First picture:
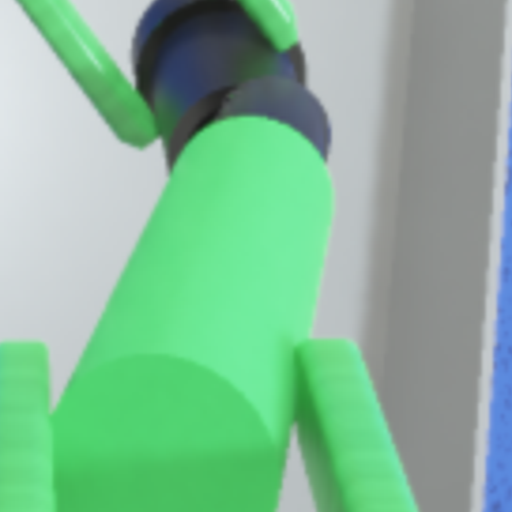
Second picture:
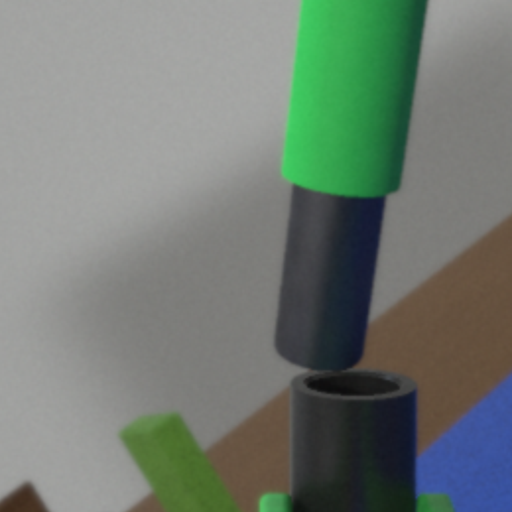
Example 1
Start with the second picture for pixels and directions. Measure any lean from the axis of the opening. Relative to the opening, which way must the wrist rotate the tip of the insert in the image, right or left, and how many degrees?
Right, 7.1 degrees

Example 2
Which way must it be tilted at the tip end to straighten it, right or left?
right

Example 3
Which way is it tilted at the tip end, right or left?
left

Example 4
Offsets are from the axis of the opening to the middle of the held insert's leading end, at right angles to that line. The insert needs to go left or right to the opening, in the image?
Right

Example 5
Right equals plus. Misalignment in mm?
-3.7 mm

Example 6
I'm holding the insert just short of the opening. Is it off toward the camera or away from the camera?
It's off toward the camera.

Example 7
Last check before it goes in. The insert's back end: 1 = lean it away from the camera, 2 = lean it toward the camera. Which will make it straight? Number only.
1

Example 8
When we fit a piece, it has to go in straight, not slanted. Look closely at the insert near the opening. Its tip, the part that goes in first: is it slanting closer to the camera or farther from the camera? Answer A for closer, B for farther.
B

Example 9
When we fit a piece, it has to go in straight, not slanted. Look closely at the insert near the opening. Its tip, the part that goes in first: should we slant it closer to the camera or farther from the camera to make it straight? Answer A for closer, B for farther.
A
